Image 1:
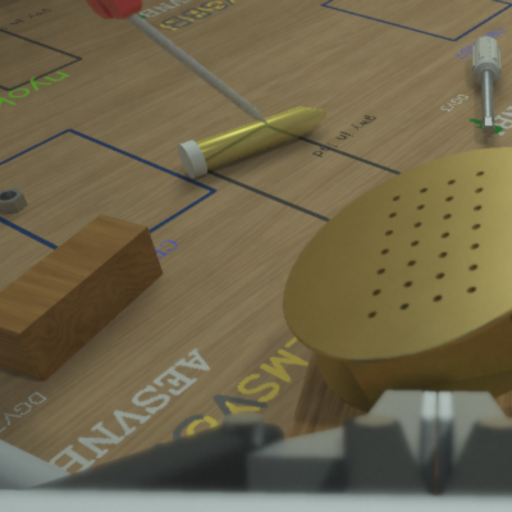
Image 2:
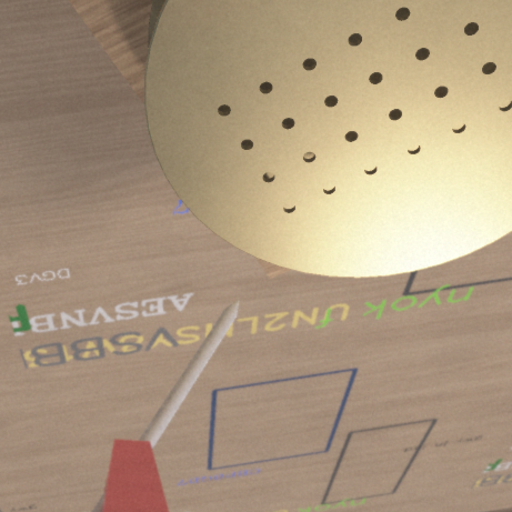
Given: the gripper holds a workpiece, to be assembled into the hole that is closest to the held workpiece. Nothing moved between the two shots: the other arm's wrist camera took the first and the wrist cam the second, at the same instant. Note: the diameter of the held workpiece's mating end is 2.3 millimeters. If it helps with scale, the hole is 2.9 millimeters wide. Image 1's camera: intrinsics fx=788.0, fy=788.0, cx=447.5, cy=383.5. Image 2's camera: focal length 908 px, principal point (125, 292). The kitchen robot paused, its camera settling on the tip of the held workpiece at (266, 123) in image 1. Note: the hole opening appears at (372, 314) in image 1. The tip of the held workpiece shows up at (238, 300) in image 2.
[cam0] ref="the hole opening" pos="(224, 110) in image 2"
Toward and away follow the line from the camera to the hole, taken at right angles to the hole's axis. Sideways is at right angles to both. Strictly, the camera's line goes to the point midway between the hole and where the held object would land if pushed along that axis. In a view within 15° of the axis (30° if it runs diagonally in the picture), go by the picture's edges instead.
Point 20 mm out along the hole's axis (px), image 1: (342, 261)
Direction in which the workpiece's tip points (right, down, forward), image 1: [0.56, 0.32, 0.76]
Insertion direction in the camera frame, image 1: [0.35, 0.67, 0.65]
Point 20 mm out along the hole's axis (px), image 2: (226, 160)
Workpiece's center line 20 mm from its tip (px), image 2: (188, 378)
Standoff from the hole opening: 62.5 mm
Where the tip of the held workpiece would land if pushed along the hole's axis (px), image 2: (227, 110)
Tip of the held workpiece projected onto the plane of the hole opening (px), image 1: (374, 313)
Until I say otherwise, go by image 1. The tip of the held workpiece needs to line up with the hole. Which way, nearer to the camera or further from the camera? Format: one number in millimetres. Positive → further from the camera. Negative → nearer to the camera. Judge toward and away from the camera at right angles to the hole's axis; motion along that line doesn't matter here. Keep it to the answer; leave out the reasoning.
-0.3
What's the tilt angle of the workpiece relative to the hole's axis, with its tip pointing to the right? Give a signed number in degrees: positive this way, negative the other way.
21
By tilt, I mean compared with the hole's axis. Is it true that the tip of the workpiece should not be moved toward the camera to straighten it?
No
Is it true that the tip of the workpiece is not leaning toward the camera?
Yes
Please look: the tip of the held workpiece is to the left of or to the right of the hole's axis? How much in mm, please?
Right, 0.7 mm
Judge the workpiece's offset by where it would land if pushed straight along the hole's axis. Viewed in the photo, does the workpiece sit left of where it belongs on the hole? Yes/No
No
